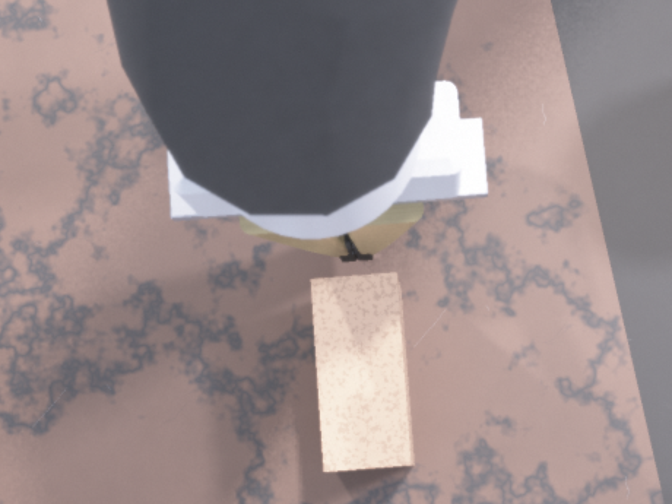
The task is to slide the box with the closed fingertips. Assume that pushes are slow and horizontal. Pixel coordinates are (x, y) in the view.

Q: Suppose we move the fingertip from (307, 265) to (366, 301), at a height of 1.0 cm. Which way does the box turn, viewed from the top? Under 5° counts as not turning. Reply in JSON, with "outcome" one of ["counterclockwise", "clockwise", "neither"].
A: {"outcome": "clockwise"}
